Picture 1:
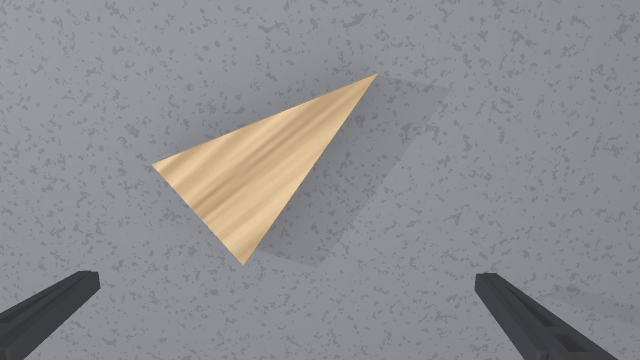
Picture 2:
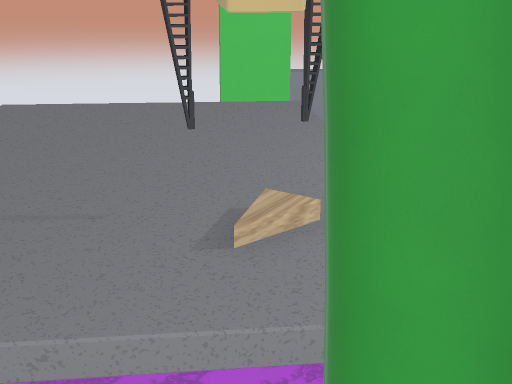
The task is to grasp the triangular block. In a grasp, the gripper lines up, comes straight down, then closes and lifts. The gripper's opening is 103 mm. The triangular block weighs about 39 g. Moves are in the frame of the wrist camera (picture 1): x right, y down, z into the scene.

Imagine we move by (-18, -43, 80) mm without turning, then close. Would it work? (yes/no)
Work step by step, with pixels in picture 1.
Open fingertips: (153, 147) and (370, 148)
Their height above the table: 6 mm
Way in: clear.
The fingers overlap it by 14 mm from their tips.
Width at the pads: 46 mm
Once gripped, the pads press on it about 15° from head-on.
Weight: about 39 g
Center of mass: (258, 166), 11 mm horizontally from the middle of where it's gripped
The pads can hold that.
Answer: yes
